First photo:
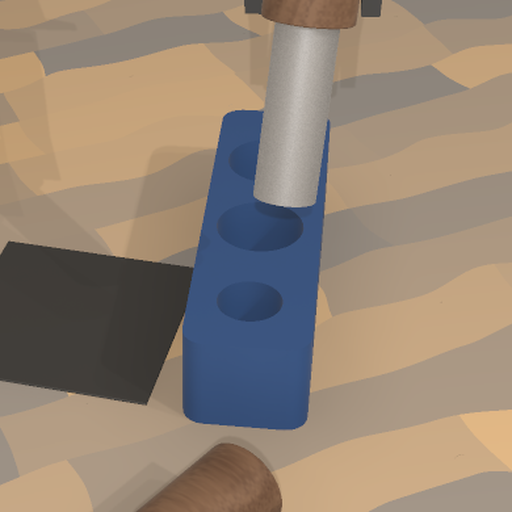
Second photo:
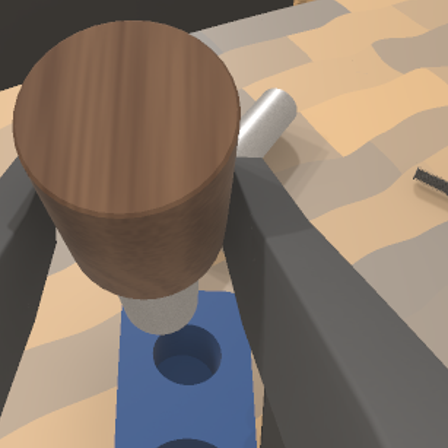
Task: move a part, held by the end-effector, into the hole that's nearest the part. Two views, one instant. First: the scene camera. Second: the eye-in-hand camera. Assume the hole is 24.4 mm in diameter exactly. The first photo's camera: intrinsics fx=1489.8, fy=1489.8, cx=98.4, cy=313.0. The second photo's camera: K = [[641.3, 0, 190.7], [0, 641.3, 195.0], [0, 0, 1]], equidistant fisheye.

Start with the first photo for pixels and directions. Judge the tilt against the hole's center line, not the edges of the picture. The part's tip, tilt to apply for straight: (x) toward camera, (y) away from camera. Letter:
y

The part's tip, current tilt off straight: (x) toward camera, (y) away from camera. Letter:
x

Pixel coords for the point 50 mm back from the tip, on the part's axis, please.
(303, 57)

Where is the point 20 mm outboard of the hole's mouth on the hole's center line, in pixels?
(250, 257)

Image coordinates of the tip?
(284, 197)

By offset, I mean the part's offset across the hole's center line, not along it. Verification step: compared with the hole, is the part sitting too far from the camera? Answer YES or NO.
YES

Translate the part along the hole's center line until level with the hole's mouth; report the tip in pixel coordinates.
(280, 296)

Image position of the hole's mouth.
(249, 301)

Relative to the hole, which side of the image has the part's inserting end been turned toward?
Left

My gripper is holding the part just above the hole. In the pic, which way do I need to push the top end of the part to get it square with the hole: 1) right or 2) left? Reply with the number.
2

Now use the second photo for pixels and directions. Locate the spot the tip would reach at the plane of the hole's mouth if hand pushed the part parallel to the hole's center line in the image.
(156, 363)

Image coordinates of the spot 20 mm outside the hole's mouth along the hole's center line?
(191, 326)

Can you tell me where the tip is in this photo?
(160, 298)

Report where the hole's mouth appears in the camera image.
(187, 354)

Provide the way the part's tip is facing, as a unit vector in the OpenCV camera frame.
[0.00, 0.39, 0.92]

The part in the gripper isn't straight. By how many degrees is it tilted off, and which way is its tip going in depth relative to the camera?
18°, tip away from the camera

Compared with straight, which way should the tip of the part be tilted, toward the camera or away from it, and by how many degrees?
Toward the camera, 18°
